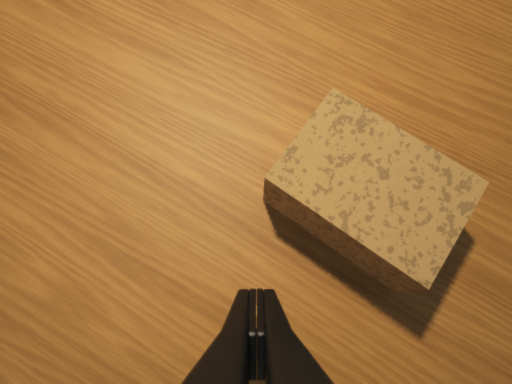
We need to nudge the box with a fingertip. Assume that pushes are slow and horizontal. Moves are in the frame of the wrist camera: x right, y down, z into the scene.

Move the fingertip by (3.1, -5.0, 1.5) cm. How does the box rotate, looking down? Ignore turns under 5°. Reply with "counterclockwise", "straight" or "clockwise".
clockwise
